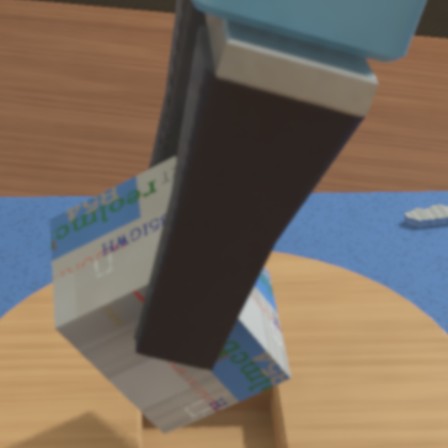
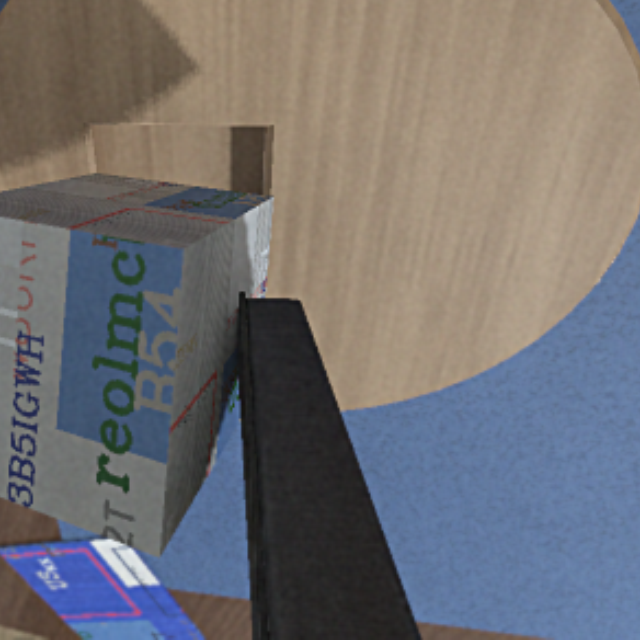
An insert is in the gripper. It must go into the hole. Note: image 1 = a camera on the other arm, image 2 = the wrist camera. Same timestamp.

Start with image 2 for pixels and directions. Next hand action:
Tilt the insert's rear end 18° to the right and 29° further from the camera, pivoting on its leading end. Shift the insert 1.5 mm nearer to the camera. Then push it straight in.
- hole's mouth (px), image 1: [210, 419]
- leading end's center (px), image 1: [218, 351]
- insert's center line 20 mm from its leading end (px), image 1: [167, 296]
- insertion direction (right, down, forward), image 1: [-0.01, 0.89, 0.46]
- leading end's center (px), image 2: [172, 276]
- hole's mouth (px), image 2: [179, 198]
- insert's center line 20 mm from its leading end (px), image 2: [116, 314]
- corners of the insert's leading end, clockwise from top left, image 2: [96, 172], [273, 196], [257, 391], [84, 346]
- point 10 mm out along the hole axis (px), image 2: [175, 238]
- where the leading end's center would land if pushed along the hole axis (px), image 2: [180, 205]
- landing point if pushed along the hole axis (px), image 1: [217, 418]
